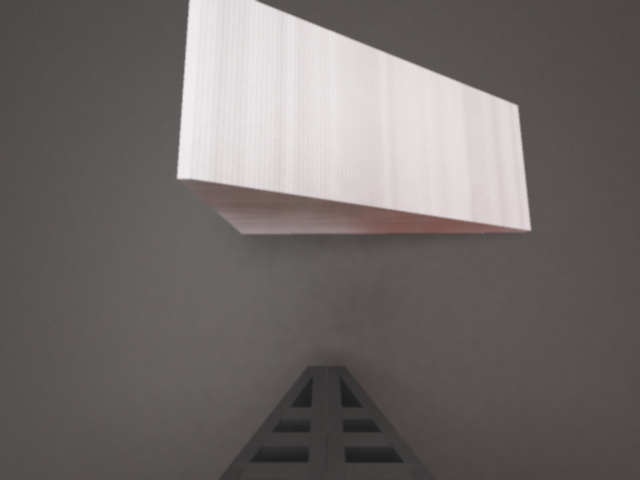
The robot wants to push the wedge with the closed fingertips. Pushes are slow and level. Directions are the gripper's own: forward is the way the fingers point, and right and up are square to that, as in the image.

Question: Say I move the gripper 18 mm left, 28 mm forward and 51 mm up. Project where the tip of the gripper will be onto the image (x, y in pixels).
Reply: (256, 149)

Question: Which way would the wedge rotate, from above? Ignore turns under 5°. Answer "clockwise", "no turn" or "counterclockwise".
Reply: clockwise
